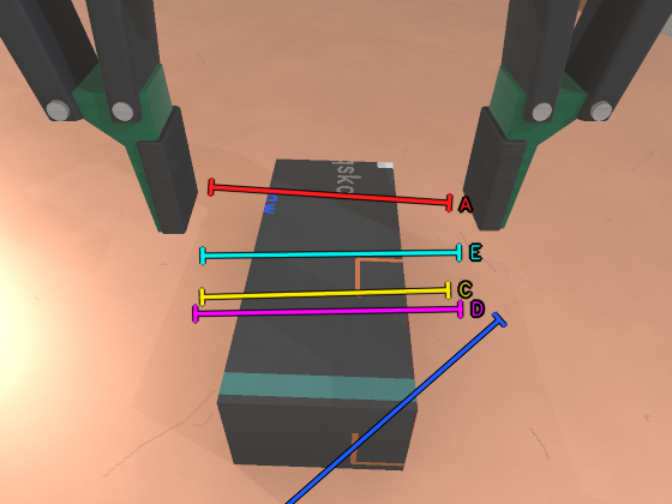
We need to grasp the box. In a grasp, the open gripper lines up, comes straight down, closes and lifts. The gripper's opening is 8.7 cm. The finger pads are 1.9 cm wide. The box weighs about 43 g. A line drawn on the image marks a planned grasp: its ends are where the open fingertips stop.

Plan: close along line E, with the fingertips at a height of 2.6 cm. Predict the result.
It's held firmly, and lifts cleanly.
